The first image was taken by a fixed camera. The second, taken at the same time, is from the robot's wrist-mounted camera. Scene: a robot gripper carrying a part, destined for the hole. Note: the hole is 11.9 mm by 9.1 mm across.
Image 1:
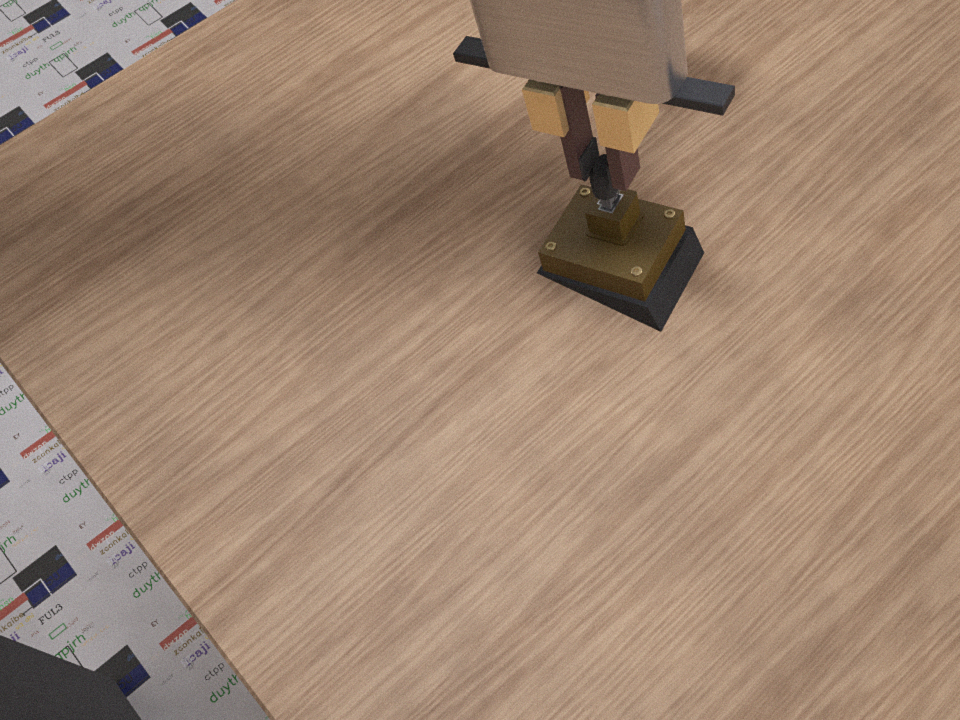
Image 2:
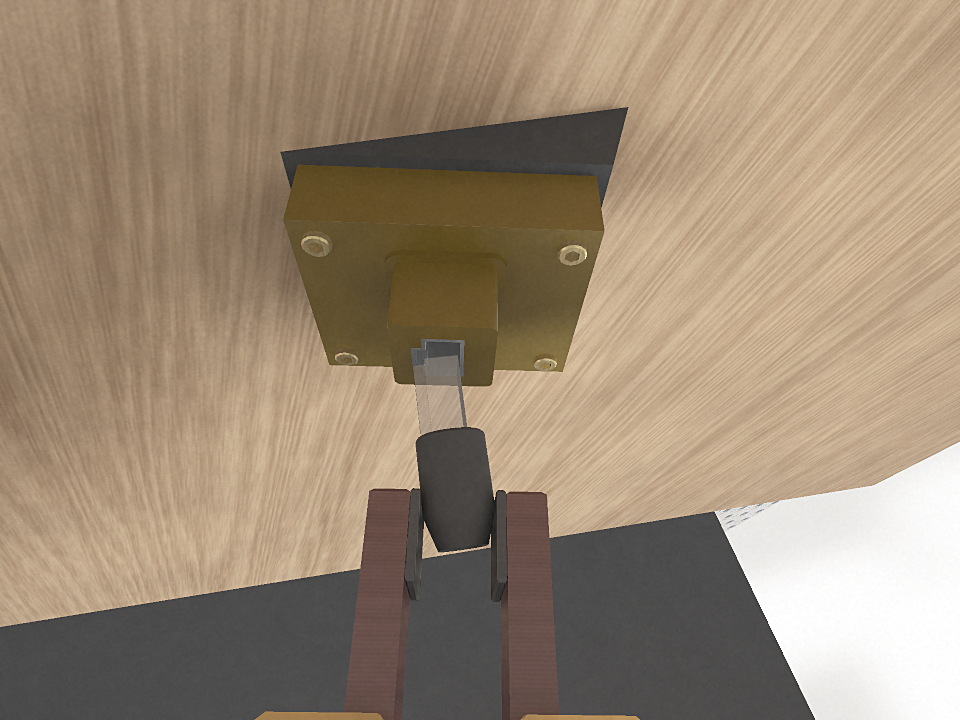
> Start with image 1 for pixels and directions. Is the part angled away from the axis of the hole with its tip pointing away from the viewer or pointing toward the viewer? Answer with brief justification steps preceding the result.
If it were straight, the part would be seen about 43° from end-on
It's seen about 27° from end-on
Its back end leans 43 - 27 = 16° toward the viewer, so its tip points away from the viewer
=> away
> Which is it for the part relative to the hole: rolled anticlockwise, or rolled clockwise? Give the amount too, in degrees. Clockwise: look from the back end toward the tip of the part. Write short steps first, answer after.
Across its tip, its midline runs from (602, 195) to (617, 200)
Matched to the hole, that would run from (602, 195) to (617, 200)
So it's rolled about 0°
=> 0 deg
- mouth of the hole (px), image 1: (610, 202)
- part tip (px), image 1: (609, 198)
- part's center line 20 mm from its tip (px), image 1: (606, 180)
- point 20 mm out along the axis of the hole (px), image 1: (605, 175)
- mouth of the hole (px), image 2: (443, 358)
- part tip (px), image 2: (440, 366)
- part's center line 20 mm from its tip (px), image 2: (452, 464)
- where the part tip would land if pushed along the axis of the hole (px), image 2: (441, 356)
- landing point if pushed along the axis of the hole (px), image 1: (610, 201)
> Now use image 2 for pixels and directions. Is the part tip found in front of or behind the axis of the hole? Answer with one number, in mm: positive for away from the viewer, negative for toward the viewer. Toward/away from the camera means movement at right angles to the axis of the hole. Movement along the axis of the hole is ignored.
-0.6
